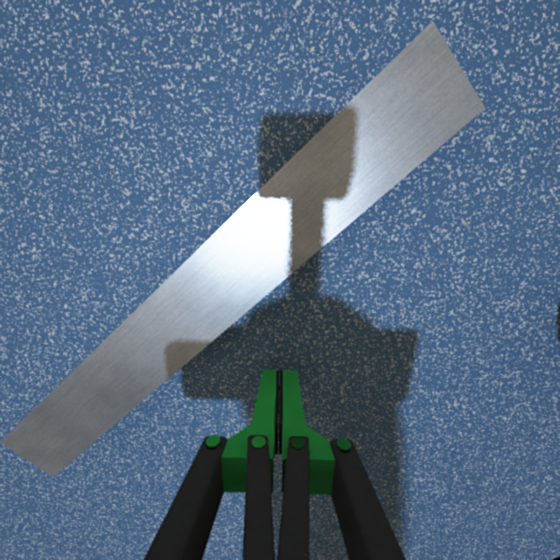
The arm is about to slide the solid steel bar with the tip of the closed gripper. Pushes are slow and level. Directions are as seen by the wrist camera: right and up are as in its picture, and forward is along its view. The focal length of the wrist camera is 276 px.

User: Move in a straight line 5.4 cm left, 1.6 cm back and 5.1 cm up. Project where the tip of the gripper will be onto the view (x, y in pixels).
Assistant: [155, 279]

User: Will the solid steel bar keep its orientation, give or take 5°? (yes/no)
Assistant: no

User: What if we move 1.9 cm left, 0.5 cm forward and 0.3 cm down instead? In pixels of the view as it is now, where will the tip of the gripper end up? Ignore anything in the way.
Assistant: [242, 386]
